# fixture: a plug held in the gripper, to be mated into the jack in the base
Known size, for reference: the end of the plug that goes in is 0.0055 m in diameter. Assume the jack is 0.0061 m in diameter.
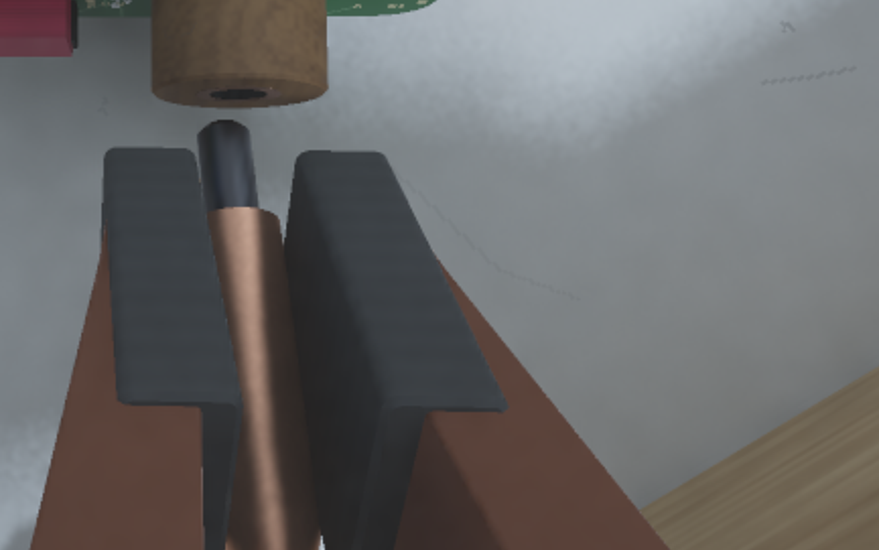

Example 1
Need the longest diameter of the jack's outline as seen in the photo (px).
59

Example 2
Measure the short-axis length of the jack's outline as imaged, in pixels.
11

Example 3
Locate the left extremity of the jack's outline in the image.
(209, 94)

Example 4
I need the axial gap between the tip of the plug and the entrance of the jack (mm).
4

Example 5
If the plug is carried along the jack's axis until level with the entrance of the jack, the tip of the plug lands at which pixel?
(222, 94)

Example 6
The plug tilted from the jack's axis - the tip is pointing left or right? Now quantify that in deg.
5° left

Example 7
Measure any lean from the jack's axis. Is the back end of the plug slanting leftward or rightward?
It slants rightward.

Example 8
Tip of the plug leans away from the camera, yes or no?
Yes

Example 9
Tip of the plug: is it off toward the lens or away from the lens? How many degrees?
Away from the lens, 19°

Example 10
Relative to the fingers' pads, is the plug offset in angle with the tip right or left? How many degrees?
2° left

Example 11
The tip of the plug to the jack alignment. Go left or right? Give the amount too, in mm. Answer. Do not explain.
2 mm right

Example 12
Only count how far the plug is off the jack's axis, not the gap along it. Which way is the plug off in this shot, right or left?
It's off to the left.
